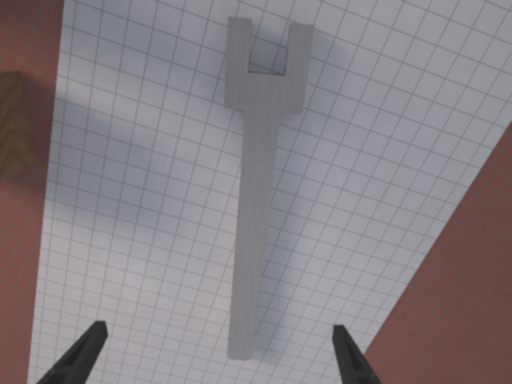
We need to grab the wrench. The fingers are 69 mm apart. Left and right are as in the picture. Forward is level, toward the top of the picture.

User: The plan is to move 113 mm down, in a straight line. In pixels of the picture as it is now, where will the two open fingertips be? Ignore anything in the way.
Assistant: (181, 185) and (295, 187)

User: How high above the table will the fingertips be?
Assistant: 34 mm

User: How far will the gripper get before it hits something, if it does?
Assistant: All the way

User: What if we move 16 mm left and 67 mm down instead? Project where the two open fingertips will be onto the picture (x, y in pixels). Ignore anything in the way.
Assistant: (128, 222) and (271, 224)

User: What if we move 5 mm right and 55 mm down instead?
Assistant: (167, 234) and (320, 237)

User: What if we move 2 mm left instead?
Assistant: (100, 328) and (326, 331)

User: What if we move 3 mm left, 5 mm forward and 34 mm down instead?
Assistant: (131, 252) and (309, 255)

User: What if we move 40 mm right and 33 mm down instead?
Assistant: (243, 263) and (418, 266)

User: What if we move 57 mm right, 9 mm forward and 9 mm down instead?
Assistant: (291, 285) and (508, 289)
